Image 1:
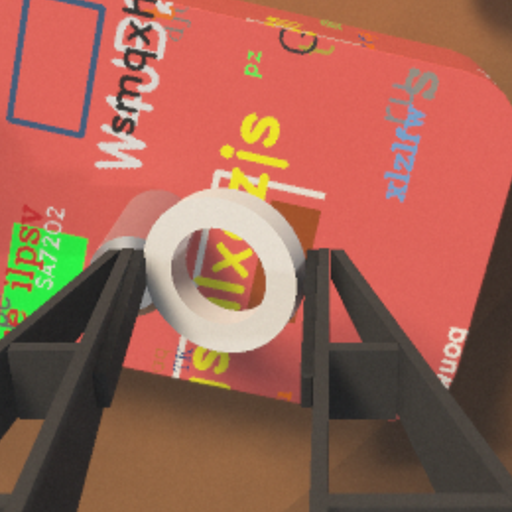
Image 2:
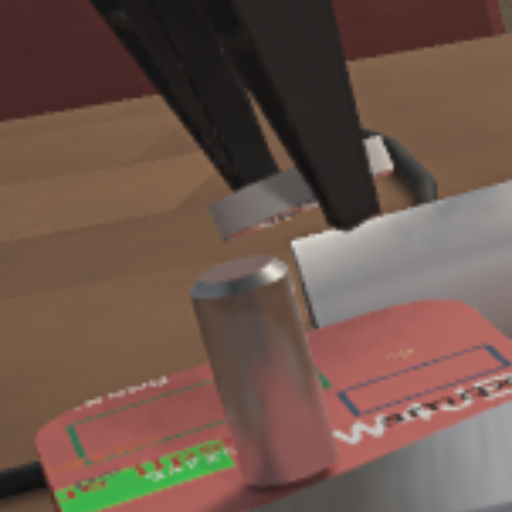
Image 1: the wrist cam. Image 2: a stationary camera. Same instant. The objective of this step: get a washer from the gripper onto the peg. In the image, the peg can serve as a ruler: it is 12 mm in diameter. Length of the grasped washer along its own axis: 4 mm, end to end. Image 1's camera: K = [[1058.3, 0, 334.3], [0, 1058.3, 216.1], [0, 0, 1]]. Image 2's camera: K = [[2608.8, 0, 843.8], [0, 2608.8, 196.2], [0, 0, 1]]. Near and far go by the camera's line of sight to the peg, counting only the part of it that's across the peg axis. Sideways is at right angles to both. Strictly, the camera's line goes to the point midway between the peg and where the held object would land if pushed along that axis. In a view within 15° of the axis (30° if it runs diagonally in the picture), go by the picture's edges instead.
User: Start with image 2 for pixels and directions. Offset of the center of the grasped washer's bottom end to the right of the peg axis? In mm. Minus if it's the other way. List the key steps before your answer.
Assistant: Leading end at (309, 206), peg at (235, 268)
Gap along the axis ≈ 8.1 mm
Pushed straight on, it lands at (327, 271)
Its miss has a component of 87.7 px to the right
Scale that way ≈ 8.65 px/mm
Offset = 87.7 / 8.65 = 10.1 mm
So: 10.1
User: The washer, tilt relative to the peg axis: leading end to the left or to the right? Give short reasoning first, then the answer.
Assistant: Leading end at (309, 206)
10 mm back along its center line: (274, 126)
If it were straight, that would be at (287, 124)
The difference has a component of 12.0 px to the left
At about 8.87 px/mm, that's 12.0 / 8.87 = 1.4 mm
Its back end leans asin(1.4 / 10) = 8° that way, so its leading end points to the right
So: right
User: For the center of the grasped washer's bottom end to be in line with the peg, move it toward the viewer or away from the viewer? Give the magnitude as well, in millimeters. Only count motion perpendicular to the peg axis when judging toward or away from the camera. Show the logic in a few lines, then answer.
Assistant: Image 2: leading end at (309, 206), peg at (235, 268)
Image 1: leading end at (231, 264), peg at (129, 280)
Let g be the gap along the axis, d the offset away from image 2's camera, and s the offset to the right in image 2
s ≈ 10.1 mm
In image 2 it looks 4.7 mm out along the axis: 0.97 g + 0.25 d = 4.7
In image 1 it looks 10.7 mm across the axis (right is positive): -0.99 d - 0.16 s = 10.7
Solving: g = 8.1 mm, d = -12.4 mm
So: 12.4 mm away
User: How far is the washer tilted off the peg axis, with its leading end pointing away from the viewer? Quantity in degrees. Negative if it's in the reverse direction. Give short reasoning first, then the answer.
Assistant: If it were straight, the washer would be seen about 76° from end-on
It's seen about 92° from end-on
Its back end leans 92 - 76 = 16° away from the viewer, so its leading end points toward the viewer
So: -16
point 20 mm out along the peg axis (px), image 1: (98, 337)
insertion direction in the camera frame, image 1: [0.00, -0.29, 0.96]
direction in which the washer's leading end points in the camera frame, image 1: [0.30, -0.31, 0.90]
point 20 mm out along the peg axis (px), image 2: (190, 110)
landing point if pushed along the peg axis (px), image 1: (236, 245)
